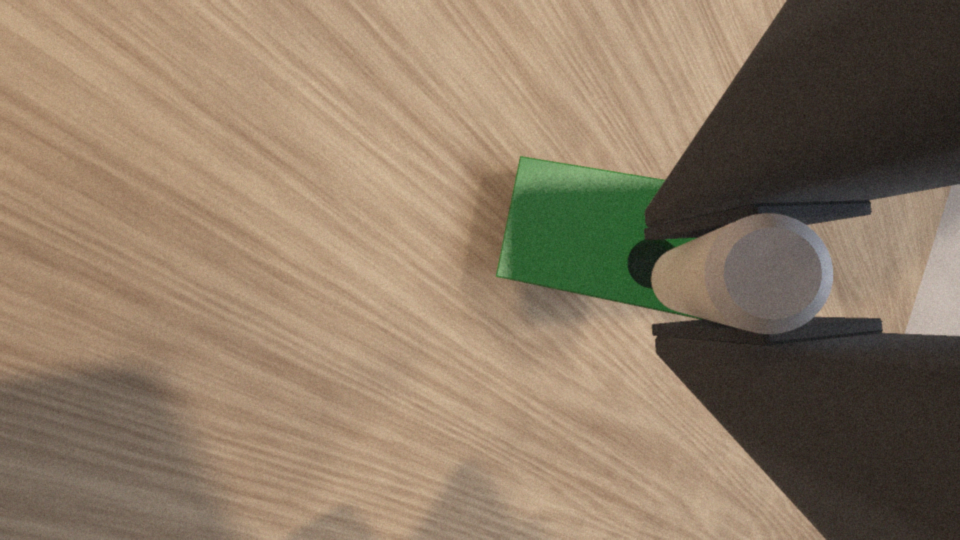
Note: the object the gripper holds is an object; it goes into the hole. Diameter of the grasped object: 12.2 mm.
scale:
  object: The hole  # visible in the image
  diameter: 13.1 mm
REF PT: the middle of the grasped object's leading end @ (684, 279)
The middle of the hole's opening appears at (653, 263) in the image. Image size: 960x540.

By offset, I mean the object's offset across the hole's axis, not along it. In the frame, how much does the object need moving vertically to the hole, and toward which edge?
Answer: 4.0 mm, toward the top edge

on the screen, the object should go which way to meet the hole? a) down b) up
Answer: b

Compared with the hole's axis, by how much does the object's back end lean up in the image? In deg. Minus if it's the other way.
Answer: 1

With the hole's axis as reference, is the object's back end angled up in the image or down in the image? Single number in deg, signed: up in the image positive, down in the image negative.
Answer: 1

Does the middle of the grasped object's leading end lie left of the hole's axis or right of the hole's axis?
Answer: right

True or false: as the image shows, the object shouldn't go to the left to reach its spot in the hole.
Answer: False

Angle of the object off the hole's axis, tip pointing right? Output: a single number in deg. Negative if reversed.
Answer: -2

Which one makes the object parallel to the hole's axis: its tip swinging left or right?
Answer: right

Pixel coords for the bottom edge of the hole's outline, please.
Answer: (653, 288)

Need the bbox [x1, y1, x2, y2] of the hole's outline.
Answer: [627, 237, 680, 288]

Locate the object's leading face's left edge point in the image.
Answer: (659, 279)

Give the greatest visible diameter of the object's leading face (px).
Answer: 50 px

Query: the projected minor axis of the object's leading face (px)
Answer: 48 px

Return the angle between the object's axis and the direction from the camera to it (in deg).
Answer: 9°

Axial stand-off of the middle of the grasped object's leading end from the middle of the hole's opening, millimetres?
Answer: Unclear when looking along the axis: probably 29 to 46 mm. A look from the side would help.

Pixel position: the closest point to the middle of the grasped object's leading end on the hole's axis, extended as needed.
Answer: (668, 258)

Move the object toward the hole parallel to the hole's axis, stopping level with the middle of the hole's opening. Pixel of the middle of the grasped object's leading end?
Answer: (665, 278)
